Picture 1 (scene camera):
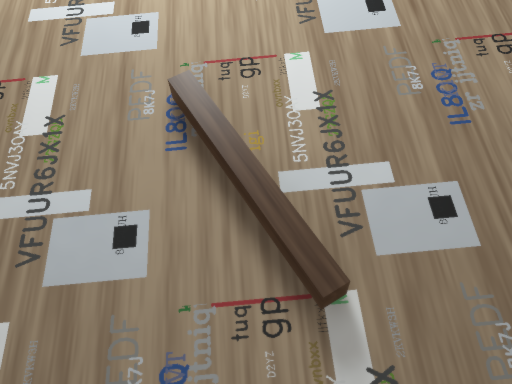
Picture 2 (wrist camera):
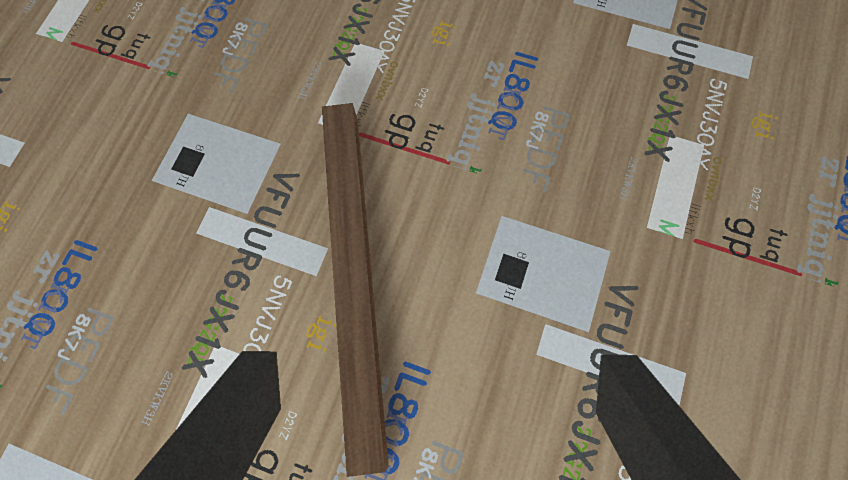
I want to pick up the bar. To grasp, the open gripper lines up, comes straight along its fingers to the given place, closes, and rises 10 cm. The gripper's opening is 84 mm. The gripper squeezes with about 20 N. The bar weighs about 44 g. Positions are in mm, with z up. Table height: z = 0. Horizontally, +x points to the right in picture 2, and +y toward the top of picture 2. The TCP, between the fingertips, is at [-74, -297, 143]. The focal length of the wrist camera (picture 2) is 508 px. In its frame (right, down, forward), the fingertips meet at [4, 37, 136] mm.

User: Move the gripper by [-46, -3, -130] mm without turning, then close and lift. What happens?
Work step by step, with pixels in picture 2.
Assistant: Open fingertips: [266, 389] and [429, 390]
Their height above the table: 13 mm
Way in: clear.
The fingers overlap it by 13 mm from their tips.
Width at the pads: 20 mm
Once gripped, the pads press on it head-on.
Weight: about 44 g
Center of mass: [352, 274]
The pads can hold that.
Answer: It's held firmly, and lifts cleanly.
